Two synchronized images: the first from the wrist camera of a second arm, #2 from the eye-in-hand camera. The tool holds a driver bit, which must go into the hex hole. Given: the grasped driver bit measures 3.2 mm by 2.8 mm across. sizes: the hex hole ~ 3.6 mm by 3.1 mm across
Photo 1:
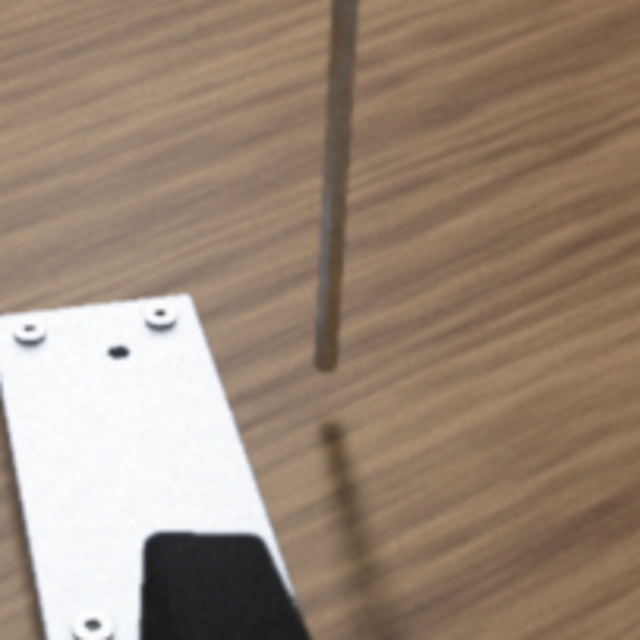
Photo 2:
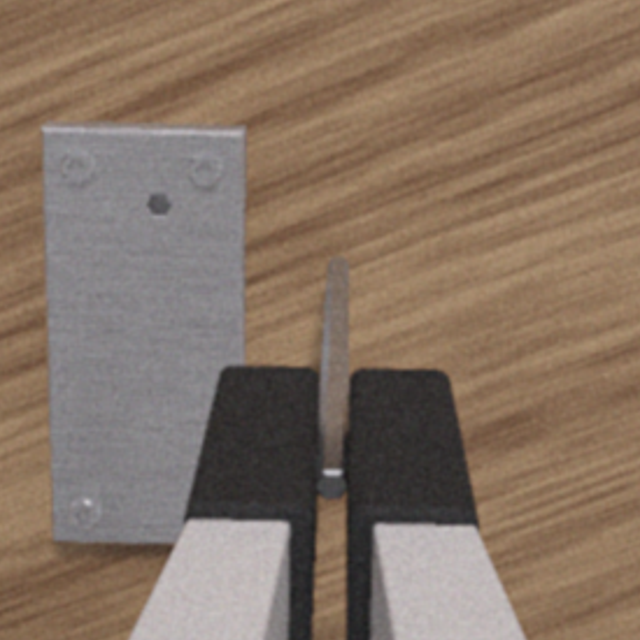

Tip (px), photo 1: [325, 367]
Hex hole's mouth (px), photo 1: [118, 352]
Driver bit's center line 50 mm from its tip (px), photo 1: [343, 30]
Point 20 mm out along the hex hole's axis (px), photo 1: [115, 232]
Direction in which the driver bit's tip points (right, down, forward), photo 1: [0.08, 0.83, 0.55]
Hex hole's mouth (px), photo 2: [158, 205]
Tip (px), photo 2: [338, 265]
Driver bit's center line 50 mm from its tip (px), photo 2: [334, 389]
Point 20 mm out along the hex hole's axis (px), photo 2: [137, 244]
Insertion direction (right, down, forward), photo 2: [0.01, -0.21, 0.98]
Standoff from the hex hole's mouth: 0.2 mm
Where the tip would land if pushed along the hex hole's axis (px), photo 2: [338, 264]
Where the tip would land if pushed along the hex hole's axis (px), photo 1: [325, 368]

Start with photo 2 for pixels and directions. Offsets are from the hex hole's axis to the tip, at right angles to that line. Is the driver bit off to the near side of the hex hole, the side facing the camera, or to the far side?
far

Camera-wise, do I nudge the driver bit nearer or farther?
nearer

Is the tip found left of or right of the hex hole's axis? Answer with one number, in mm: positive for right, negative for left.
27.7

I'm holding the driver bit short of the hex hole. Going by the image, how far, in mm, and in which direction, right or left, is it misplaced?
27.7 mm, right

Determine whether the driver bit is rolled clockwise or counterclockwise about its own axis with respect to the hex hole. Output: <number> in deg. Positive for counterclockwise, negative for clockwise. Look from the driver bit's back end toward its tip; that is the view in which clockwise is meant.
0.0

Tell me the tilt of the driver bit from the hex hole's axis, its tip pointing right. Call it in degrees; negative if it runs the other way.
0.5

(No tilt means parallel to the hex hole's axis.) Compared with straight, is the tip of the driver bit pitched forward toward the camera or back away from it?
The tip is pitched back away from the camera.

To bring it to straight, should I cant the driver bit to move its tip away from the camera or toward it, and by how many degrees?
Tip toward the camera, 1.6°

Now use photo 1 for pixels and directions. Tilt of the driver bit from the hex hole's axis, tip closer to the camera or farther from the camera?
Closer

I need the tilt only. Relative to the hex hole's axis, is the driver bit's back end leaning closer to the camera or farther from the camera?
Farther

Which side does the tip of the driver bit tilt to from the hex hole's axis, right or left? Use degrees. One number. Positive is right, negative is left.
0.5
